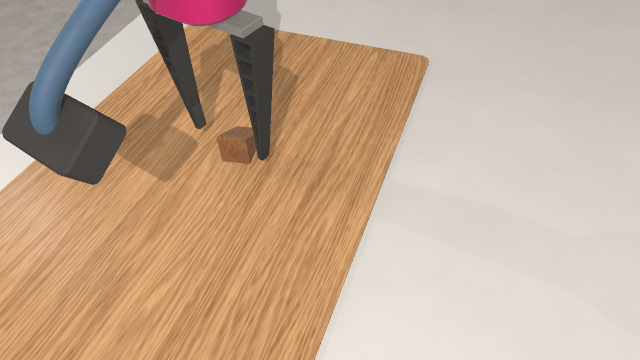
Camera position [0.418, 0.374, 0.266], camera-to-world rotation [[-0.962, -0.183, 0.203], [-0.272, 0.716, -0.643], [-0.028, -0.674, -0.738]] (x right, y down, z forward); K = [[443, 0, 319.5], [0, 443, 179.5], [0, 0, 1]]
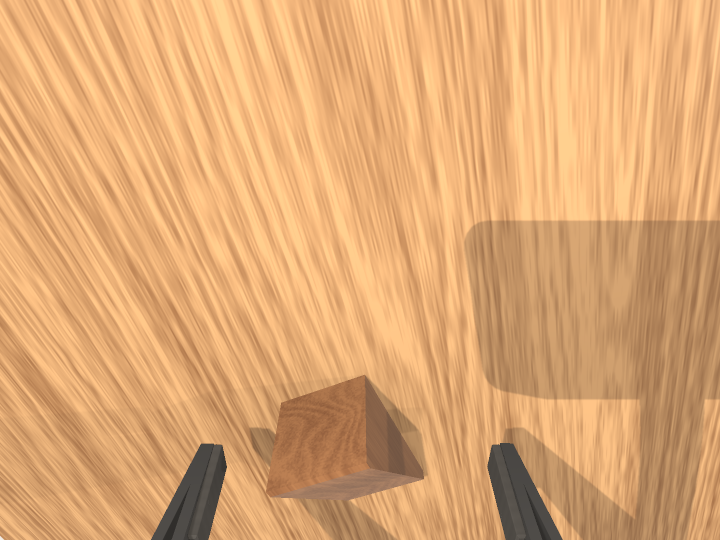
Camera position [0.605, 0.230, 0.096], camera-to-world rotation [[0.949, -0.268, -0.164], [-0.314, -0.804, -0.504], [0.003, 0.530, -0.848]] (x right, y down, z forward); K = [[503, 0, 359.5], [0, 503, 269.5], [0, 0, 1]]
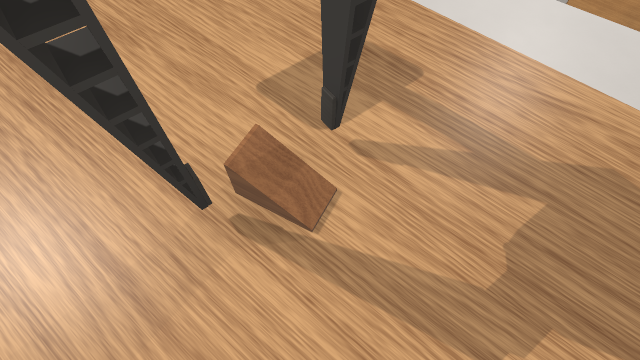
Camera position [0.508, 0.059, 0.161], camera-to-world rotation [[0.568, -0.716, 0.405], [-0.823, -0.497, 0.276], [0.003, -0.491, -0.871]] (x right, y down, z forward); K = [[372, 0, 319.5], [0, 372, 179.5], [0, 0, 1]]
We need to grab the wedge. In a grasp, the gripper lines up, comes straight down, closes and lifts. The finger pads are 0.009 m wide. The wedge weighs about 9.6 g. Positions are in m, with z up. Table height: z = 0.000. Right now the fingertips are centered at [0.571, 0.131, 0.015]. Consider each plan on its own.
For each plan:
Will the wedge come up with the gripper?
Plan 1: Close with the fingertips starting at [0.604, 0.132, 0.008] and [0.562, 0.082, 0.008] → No.
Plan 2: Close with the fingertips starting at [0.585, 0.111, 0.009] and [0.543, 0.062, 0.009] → No.
